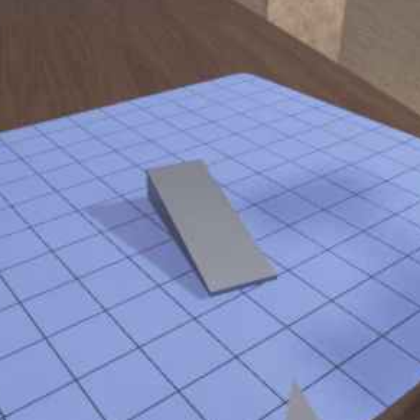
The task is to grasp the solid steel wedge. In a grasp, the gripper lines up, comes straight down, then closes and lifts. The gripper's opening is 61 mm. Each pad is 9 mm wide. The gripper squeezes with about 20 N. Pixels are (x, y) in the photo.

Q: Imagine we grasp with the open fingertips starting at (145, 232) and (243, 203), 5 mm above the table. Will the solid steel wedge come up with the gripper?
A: Yes
